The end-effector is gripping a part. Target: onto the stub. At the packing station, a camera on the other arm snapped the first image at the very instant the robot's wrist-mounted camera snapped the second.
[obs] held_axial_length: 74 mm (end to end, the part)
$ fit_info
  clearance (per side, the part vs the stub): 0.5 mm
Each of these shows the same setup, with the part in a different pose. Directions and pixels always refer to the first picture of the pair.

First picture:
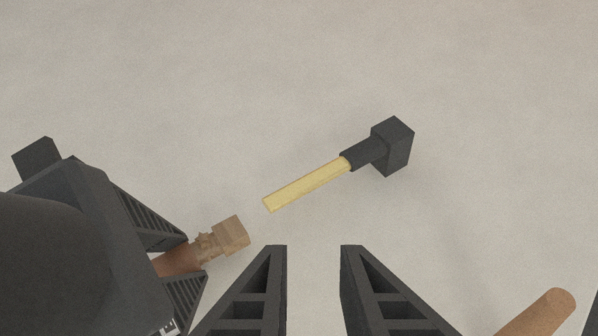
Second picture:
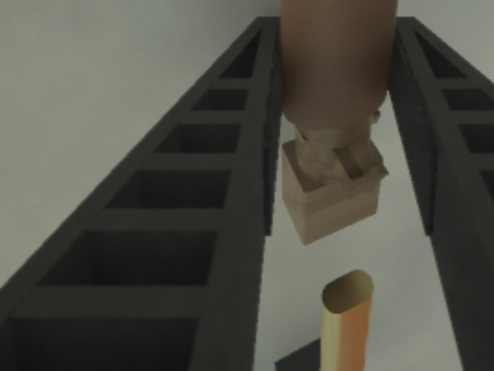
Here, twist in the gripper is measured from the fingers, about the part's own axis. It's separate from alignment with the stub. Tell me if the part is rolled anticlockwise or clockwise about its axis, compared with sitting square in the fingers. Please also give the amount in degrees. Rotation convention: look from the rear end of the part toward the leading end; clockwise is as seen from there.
25 degrees anticlockwise
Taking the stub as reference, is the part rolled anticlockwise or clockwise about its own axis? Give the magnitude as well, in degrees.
0 degrees
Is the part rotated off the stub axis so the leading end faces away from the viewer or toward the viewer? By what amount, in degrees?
2 degrees toward
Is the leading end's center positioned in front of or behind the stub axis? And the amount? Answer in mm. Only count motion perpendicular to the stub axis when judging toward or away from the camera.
9.3 mm behind

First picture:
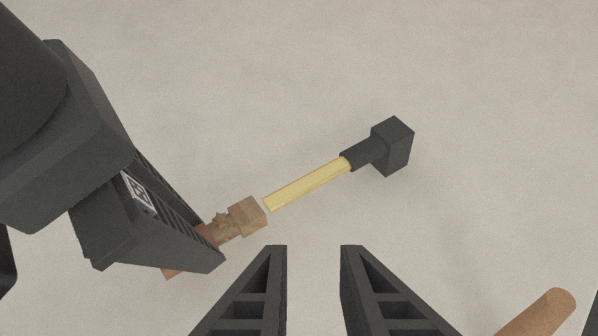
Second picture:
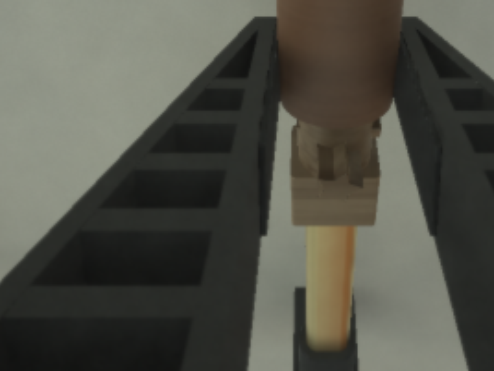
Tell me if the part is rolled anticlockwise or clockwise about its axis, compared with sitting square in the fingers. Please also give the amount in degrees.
0 degrees
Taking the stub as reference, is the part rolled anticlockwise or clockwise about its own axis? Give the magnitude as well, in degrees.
0 degrees
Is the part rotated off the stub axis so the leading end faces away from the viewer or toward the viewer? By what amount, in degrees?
0 degrees
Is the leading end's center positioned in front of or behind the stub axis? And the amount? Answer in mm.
0.0 mm

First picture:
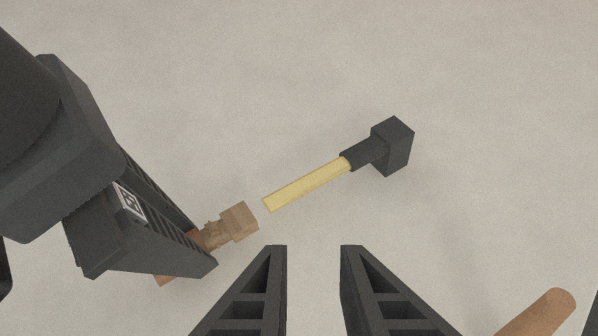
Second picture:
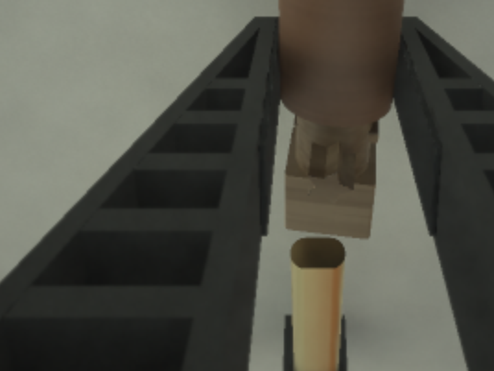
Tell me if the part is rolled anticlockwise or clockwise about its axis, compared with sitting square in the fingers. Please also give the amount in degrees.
6 degrees clockwise
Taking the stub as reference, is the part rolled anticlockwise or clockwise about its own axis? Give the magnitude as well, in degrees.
6 degrees clockwise
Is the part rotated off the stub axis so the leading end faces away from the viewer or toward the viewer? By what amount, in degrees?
3 degrees toward
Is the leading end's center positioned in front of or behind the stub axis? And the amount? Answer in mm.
5.6 mm behind

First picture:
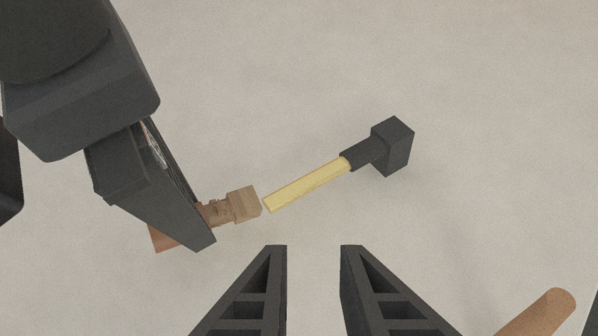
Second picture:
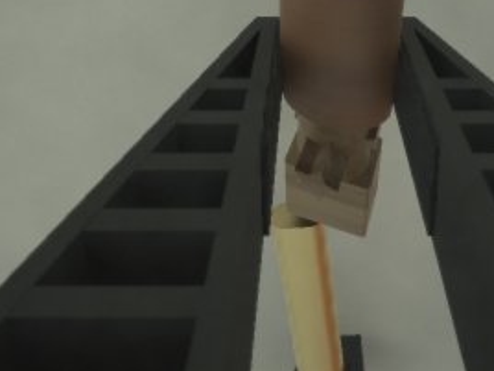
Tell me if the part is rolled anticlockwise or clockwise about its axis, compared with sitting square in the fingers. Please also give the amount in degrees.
19 degrees clockwise
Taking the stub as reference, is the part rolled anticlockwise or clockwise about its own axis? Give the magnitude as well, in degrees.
19 degrees clockwise
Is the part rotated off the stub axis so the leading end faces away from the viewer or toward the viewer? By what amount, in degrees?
3 degrees away
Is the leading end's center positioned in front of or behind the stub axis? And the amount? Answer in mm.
6.1 mm behind
